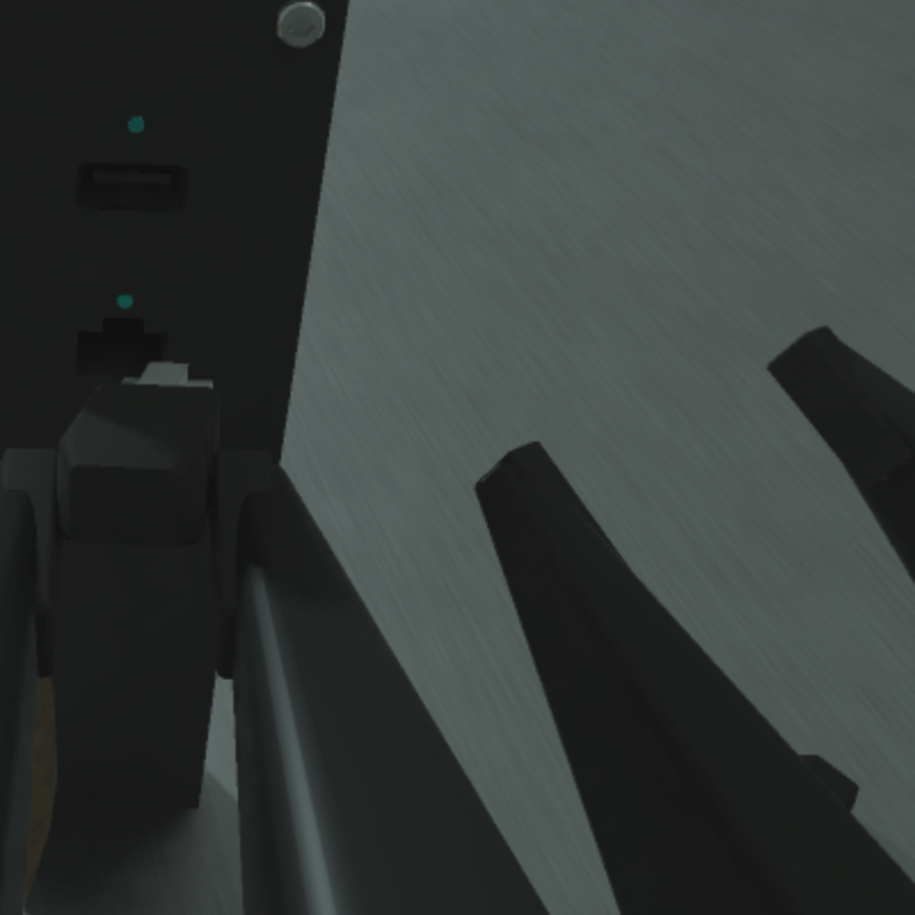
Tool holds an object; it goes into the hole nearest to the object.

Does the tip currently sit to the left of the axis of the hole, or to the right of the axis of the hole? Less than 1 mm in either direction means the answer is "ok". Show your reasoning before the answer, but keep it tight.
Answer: Tip at (168,403), hole at (121,354)
Gap along the axis ≈ 9.6 mm
Pushed straight in, it lands at (163,362)
Its miss has a component of 41.1 px to the right
Scale that way ≈ 7.36 px/mm
Offset = 41.1 / 7.36 = 5.6 mm
=> right

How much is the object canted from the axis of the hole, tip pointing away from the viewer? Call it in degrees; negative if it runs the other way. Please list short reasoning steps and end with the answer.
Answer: Tip at (168,403)
30 mm back along its center line: (143,460)
If it were straight, that would be at (184,557)
The difference has a component of 83.5 px toward the viewer
At about 6.75 px/mm, that's 83.5 / 6.75 = 12.4 mm
Its rear end leans asin(12.4 / 30) = 24° that way, so its tip points away from the viewer
=> 24

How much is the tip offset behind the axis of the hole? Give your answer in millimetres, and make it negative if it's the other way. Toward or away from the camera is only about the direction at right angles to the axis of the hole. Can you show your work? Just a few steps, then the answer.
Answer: Tip at (168,403), hole at (121,354)
Gap along the axis ≈ 9.6 mm
Pushed straight in, it lands at (163,362)
Its miss has a component of 11.7 px away from the viewer
Scale that way ≈ 6.07 px/mm
Offset = 11.7 / 6.07 = 1.9 mm
=> 1.9
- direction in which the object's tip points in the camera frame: [0.12, -0.23, 0.97]
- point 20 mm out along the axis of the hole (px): (127,444)
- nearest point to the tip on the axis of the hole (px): (124,395)
